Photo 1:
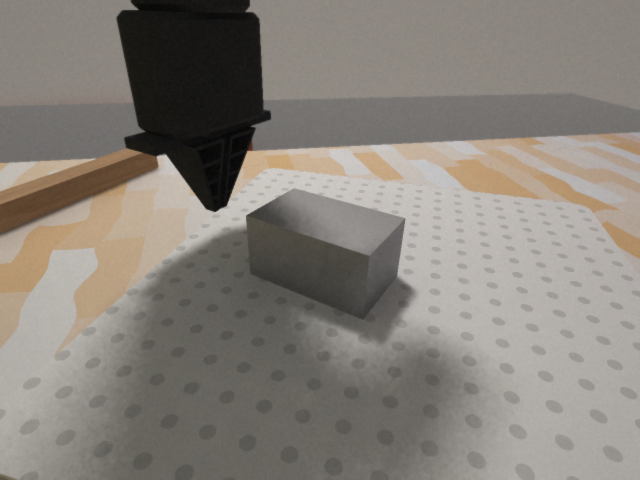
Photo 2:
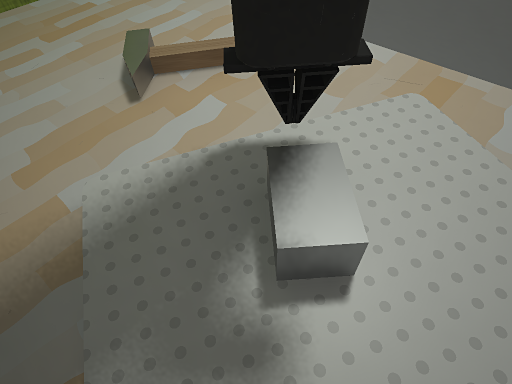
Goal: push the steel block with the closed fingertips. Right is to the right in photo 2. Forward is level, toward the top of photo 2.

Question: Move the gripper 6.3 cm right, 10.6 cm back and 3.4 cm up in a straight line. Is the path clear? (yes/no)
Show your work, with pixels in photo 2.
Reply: Path of the gripper's tip: (291, 120) to (449, 203)
Height above the table: 2.1 cm to 5.6 cm
After 4.8 cm, a finger hits the steel block at (326, 143).
Answer: no
